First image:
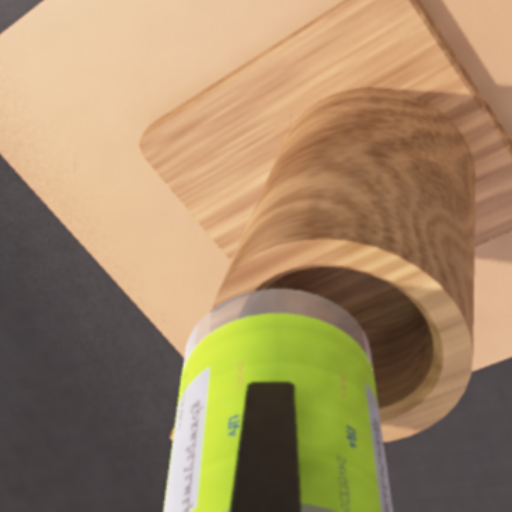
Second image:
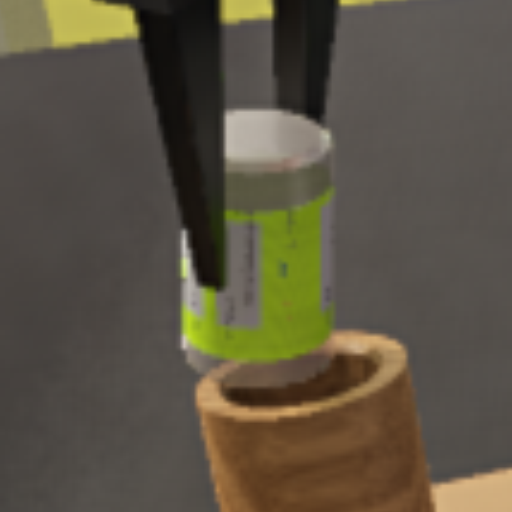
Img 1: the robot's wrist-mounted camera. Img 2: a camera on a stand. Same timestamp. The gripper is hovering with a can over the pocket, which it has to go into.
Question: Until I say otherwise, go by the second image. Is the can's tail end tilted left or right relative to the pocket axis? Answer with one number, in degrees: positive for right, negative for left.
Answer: 10
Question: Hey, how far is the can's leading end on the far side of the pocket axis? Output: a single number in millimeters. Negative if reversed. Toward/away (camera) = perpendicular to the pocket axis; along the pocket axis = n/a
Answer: 5.9
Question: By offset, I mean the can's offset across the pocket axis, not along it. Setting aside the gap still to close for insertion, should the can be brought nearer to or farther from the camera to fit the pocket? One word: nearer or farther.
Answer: nearer
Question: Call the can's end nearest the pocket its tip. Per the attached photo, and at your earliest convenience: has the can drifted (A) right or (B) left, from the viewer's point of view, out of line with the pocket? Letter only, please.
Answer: B
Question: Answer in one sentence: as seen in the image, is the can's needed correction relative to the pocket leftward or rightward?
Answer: Its needed correction is rightward.
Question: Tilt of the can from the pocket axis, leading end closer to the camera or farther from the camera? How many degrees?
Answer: 8° farther
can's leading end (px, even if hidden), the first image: (277, 354)
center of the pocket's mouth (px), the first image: (337, 349)
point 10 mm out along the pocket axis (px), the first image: (329, 388)
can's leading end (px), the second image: (259, 360)
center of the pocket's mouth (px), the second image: (301, 374)
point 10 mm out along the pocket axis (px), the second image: (293, 333)
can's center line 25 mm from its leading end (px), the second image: (257, 260)
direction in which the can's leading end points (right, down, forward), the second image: [-0.02, 0.90, 0.44]
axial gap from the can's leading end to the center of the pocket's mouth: 3.2 mm
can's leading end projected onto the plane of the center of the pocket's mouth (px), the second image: (262, 373)
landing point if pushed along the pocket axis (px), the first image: (281, 342)
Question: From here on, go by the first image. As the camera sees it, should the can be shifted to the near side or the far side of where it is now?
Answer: the near side
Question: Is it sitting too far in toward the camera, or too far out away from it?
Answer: Too far out away from it
